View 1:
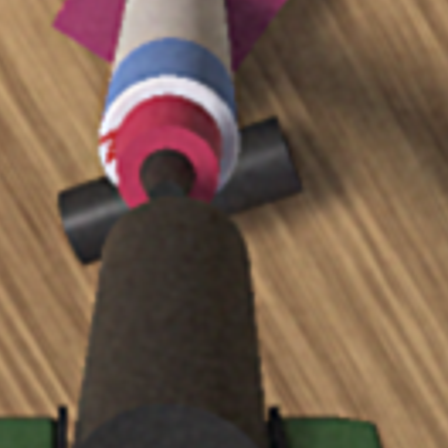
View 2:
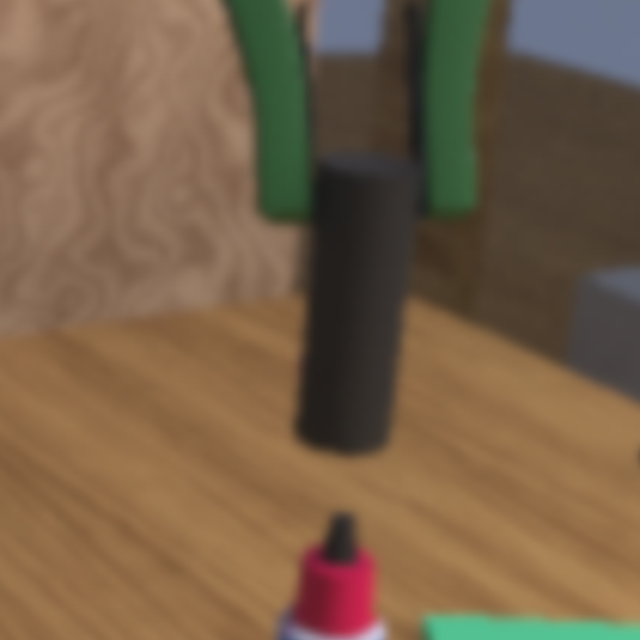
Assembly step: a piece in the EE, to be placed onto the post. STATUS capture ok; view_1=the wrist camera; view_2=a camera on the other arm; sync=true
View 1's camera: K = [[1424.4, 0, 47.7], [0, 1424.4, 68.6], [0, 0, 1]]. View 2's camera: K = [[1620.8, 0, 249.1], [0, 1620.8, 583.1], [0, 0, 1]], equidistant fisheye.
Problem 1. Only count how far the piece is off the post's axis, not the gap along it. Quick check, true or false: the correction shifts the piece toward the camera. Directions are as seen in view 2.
True

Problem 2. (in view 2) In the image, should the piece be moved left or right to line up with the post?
Right

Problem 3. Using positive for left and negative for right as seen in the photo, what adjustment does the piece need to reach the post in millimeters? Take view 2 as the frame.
-1.8 mm
